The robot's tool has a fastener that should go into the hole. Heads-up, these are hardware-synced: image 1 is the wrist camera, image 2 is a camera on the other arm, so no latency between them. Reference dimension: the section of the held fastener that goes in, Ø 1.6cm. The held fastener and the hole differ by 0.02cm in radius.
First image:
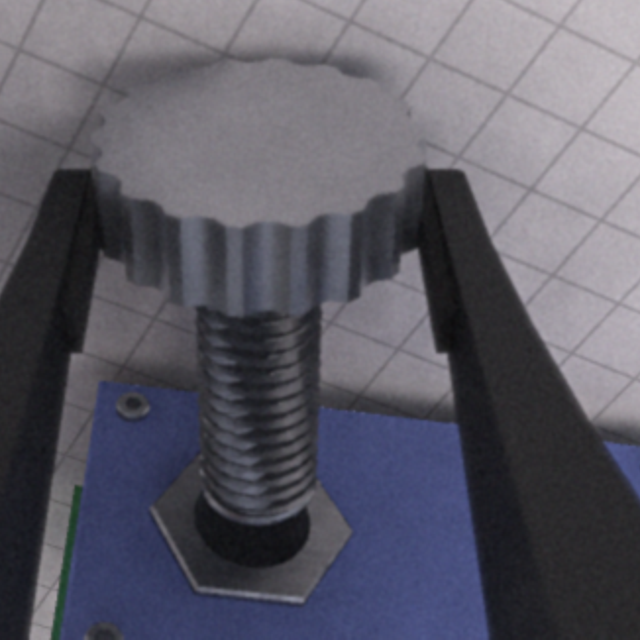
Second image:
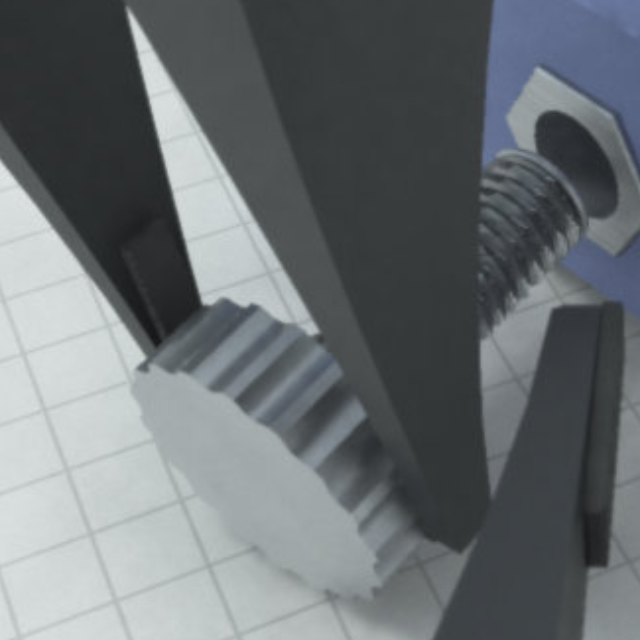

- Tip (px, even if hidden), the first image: (258, 484)
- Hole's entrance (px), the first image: (252, 517)
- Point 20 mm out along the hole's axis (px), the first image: (276, 421)
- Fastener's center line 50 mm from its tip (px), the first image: (258, 170)
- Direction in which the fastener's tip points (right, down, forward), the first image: [0.00, 0.85, 0.52]
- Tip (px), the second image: (544, 192)
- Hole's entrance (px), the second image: (575, 165)
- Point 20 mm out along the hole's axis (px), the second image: (460, 239)
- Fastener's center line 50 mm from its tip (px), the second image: (283, 457)
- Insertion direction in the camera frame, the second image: [0.69, -0.51, 0.52]
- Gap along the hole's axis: 0.58 cm
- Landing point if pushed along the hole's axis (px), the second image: (576, 171)
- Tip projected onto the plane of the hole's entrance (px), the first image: (252, 511)
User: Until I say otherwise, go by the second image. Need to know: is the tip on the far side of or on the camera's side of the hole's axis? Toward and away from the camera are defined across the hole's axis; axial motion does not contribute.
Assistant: Far side
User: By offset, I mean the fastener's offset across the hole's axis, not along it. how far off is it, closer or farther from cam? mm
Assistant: farther, 0.8 mm
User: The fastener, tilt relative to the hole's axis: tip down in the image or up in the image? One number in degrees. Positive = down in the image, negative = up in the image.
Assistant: -11
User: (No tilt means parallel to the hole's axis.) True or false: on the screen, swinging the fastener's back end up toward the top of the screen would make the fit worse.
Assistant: False
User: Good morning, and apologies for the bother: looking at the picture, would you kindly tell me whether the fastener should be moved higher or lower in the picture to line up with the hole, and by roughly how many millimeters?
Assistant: Higher, by 0.7 mm
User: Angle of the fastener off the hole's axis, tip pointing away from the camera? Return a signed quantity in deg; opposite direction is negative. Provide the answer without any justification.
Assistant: 1
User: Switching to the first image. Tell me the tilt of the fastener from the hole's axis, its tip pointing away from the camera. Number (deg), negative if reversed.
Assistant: -5
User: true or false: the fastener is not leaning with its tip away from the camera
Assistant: true
